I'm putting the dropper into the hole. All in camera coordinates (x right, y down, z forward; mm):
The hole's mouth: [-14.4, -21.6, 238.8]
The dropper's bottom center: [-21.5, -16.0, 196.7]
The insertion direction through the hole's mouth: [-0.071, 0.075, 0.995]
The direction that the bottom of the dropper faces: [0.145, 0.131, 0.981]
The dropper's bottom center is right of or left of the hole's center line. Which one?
Left
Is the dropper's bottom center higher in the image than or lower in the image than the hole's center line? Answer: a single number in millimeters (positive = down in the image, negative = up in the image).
9
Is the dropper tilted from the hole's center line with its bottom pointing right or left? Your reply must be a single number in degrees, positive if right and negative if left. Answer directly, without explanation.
12
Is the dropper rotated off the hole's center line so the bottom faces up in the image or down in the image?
Down
